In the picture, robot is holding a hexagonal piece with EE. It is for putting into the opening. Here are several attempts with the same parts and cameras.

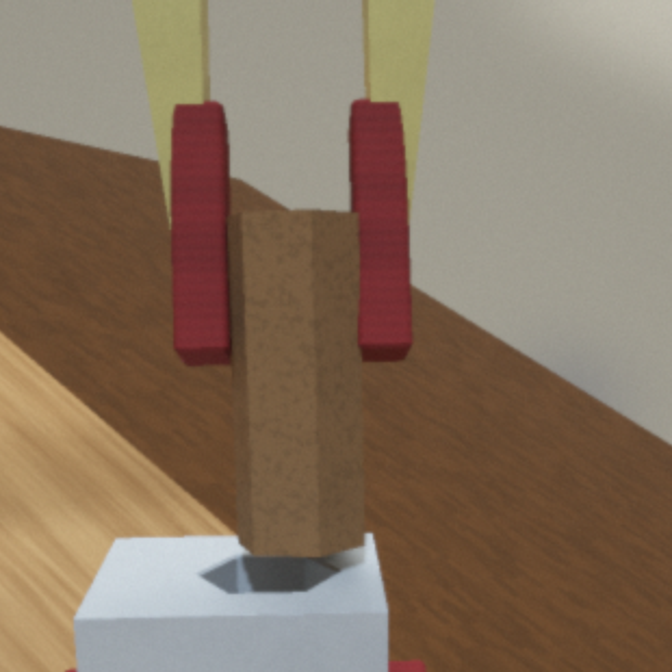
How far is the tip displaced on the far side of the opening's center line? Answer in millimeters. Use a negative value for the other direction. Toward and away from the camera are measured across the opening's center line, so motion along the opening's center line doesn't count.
2.7
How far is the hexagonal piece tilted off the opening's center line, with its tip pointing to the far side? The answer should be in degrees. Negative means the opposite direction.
-6
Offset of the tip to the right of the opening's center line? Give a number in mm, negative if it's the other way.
4.0
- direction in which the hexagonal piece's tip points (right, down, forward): [0.02, 0.98, 0.17]

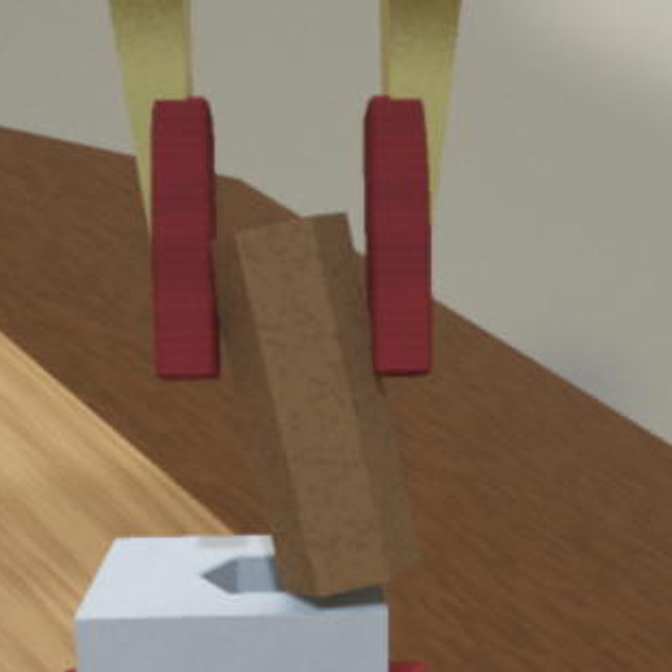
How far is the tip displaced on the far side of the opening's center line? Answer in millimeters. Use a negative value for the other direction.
-8.5
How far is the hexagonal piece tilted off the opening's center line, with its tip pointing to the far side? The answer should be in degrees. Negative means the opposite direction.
-5
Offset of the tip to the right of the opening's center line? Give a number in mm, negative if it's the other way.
9.9
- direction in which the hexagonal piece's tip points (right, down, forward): [0.21, 0.96, 0.19]

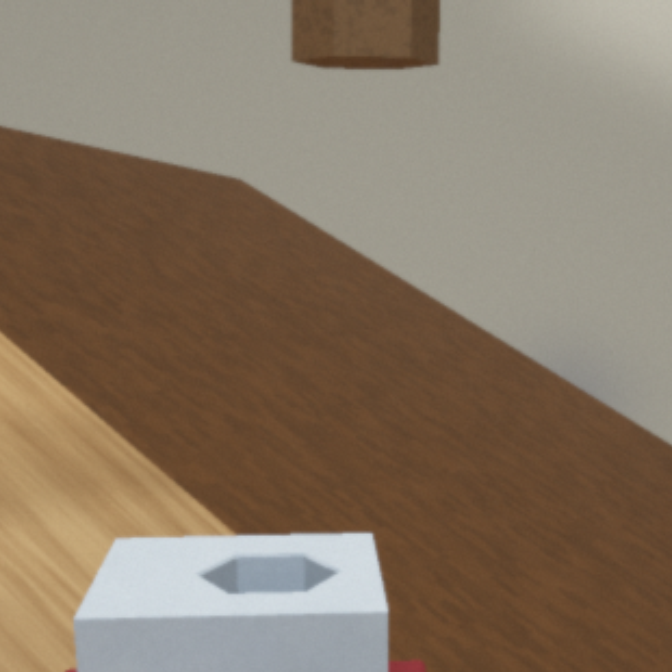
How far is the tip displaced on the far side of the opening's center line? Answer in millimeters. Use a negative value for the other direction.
0.5
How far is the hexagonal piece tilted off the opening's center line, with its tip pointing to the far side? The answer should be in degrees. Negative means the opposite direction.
0
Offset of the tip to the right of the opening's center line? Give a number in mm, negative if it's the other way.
12.3
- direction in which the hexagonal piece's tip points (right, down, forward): [-0.01, 0.96, 0.27]

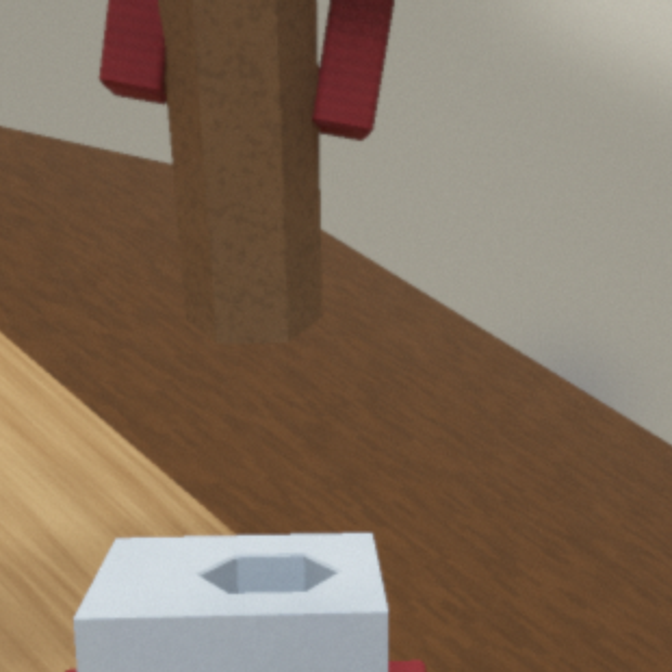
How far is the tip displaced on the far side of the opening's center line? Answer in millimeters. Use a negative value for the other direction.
4.2
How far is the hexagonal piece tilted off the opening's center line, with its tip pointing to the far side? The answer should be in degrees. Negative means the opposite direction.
18
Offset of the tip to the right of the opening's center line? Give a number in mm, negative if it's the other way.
-0.8
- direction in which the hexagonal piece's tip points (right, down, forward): [0.00, 0.83, 0.56]
